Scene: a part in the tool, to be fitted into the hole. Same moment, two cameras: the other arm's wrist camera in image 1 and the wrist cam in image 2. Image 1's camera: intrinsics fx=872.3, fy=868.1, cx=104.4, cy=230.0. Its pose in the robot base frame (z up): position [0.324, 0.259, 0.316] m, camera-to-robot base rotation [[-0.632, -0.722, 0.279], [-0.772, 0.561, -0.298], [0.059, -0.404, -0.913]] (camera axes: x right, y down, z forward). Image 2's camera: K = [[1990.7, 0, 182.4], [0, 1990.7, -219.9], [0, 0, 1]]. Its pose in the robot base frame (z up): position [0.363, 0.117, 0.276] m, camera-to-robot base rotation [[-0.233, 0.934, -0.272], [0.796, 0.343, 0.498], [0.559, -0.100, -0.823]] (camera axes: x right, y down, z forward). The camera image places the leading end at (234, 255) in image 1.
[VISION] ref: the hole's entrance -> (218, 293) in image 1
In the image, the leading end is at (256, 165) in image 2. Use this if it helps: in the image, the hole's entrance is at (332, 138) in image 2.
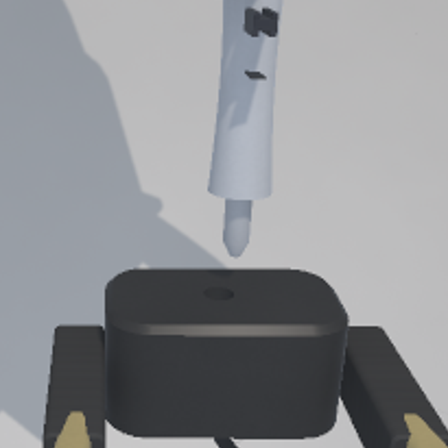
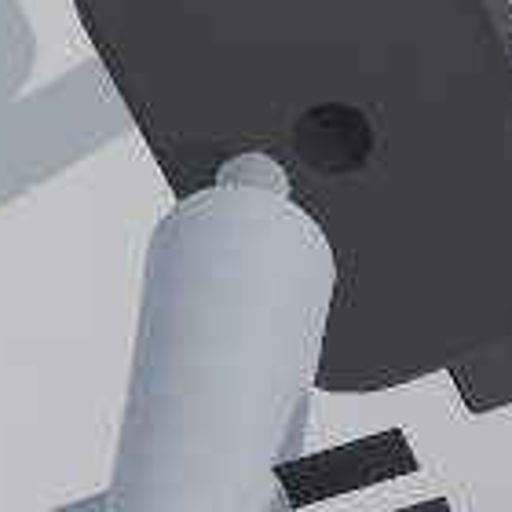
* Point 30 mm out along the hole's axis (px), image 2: (344, 400)
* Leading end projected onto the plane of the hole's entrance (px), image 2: (257, 123)
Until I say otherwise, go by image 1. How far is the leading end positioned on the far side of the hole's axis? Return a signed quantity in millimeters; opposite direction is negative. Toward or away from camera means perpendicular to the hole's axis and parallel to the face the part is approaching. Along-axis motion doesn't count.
4.7
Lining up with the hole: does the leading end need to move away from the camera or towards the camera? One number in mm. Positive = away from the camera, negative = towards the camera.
-4.7
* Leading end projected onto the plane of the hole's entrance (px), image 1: (232, 283)
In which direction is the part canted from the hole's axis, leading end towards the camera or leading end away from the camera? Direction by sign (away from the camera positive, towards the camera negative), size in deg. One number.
-4
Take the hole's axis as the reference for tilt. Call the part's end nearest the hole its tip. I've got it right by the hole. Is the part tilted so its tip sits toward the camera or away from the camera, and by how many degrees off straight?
Tip toward the camera, 4°
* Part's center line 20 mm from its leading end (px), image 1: (242, 150)
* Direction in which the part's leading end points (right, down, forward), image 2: [0.12, -0.32, 0.94]
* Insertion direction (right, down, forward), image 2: [0.05, -0.31, 0.95]
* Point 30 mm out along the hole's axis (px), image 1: (228, 136)
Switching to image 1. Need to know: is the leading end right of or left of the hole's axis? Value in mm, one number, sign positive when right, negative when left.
2.5
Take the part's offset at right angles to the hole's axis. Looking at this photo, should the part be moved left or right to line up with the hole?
It should be moved left.
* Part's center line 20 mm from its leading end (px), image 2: (227, 342)
